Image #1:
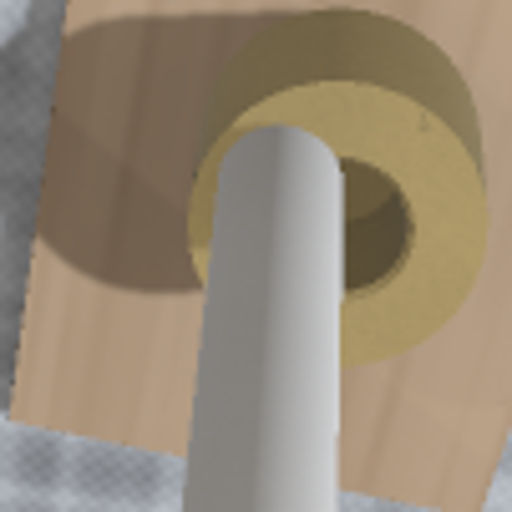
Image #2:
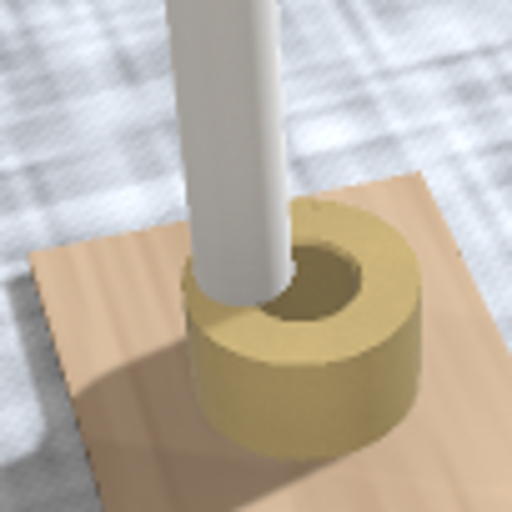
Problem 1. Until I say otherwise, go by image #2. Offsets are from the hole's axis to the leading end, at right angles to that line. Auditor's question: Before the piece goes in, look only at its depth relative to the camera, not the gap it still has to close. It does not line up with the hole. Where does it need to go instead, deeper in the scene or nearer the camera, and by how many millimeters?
Nearer the camera, 2 mm
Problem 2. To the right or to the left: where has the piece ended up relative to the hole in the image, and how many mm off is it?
To the left, 7 mm
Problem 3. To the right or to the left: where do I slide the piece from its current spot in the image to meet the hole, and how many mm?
To the right, 7 mm
